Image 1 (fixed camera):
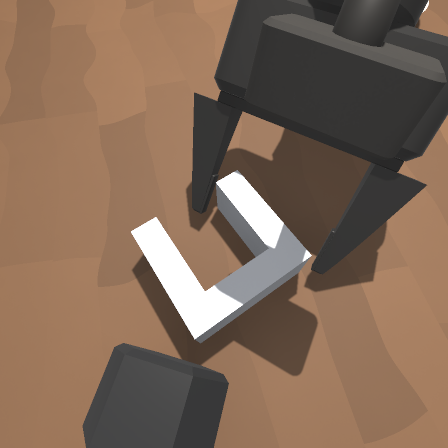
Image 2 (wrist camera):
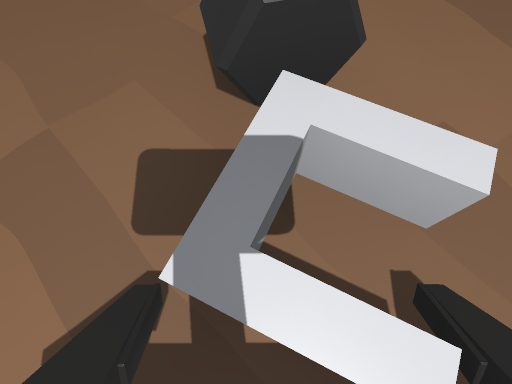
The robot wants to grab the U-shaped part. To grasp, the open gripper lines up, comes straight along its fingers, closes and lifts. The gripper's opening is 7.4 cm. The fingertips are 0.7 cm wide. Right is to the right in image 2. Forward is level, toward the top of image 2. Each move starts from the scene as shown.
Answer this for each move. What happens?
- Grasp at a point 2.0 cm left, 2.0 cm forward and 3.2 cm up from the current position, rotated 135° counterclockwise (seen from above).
The fingers miss it, and close on air.
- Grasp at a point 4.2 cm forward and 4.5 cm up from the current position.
The fingers miss it, and close on air.
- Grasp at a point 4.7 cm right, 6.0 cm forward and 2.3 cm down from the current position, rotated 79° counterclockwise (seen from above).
A finger hits the table on the way in.
